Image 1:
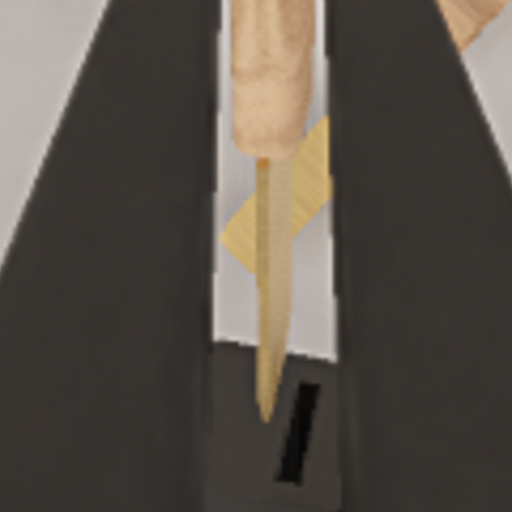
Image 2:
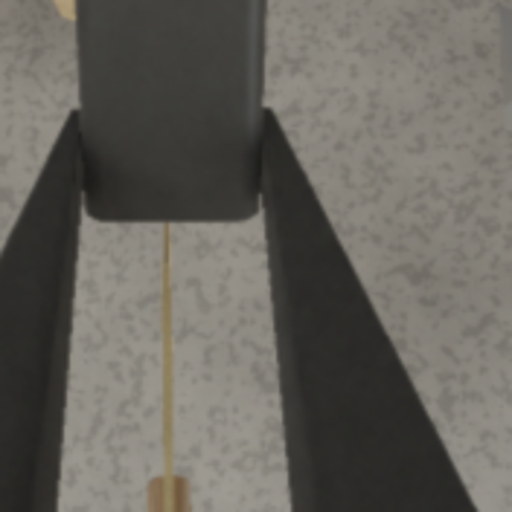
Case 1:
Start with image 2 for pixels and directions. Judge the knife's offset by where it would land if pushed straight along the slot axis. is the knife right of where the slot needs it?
yes

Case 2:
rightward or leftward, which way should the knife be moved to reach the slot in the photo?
leftward
